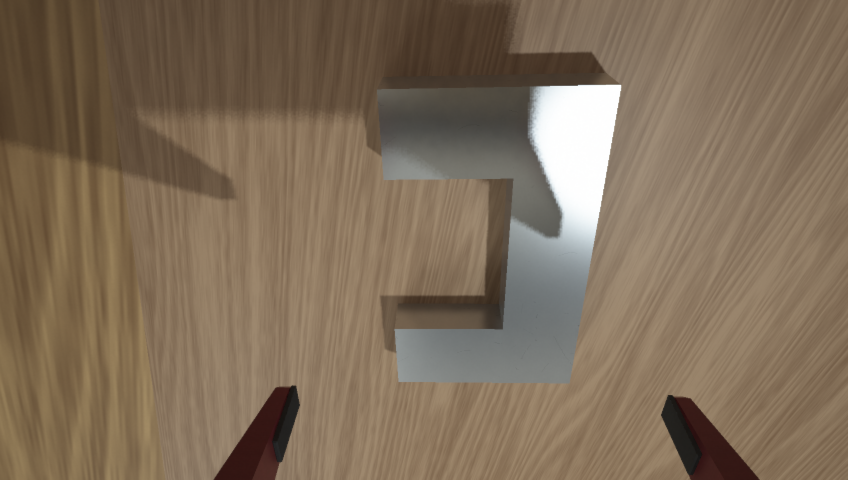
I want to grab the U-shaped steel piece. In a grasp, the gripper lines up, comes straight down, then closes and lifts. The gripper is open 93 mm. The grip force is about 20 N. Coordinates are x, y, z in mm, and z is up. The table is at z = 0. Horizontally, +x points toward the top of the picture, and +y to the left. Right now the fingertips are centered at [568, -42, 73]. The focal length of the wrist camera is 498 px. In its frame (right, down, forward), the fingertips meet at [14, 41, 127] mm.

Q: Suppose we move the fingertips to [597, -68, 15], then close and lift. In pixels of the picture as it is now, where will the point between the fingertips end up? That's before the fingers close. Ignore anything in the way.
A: [554, 200]

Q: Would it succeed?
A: No.
